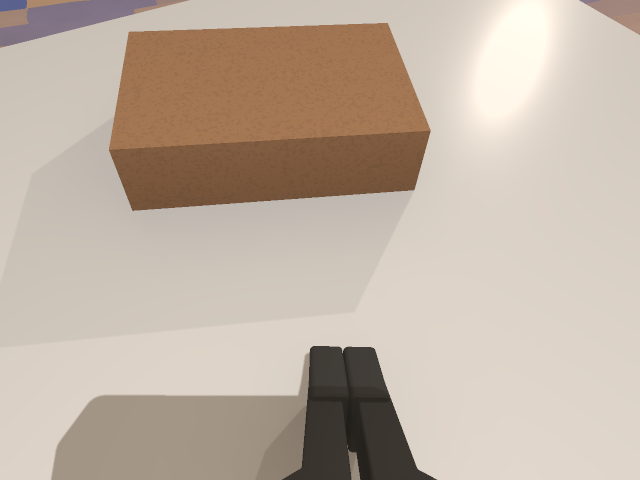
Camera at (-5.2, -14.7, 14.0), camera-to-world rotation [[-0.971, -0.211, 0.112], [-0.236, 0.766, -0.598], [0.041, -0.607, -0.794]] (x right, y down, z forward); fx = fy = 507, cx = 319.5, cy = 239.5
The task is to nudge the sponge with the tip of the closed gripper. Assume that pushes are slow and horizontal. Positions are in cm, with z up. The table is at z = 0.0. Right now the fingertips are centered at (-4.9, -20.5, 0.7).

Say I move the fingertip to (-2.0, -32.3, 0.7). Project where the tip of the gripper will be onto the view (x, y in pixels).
(332, 97)

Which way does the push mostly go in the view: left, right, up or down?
up

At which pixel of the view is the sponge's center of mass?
(269, 109)

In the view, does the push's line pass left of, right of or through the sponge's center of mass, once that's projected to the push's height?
Right of it

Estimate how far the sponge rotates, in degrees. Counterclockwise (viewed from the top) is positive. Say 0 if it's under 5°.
39
